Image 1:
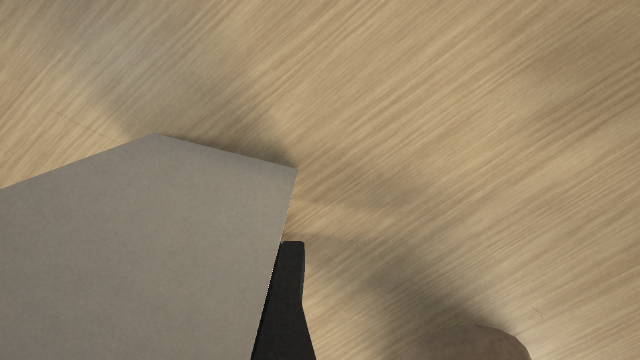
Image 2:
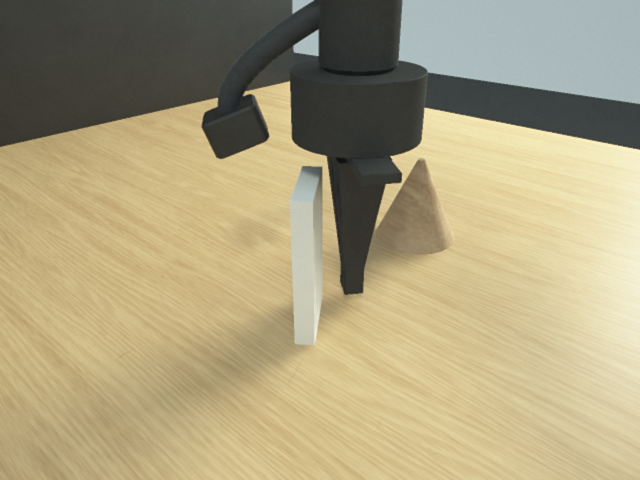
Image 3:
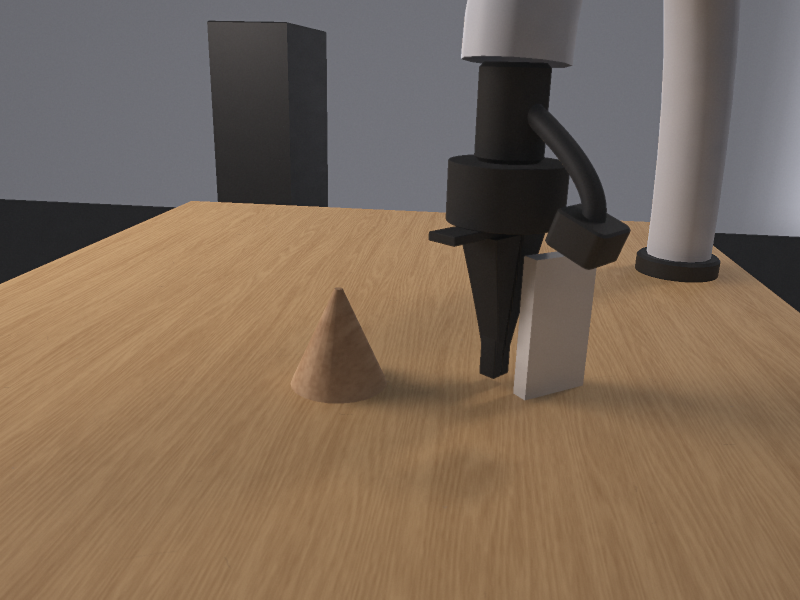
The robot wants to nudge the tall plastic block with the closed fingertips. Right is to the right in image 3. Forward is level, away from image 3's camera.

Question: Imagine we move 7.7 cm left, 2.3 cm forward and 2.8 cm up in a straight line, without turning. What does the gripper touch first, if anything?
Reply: Nothing
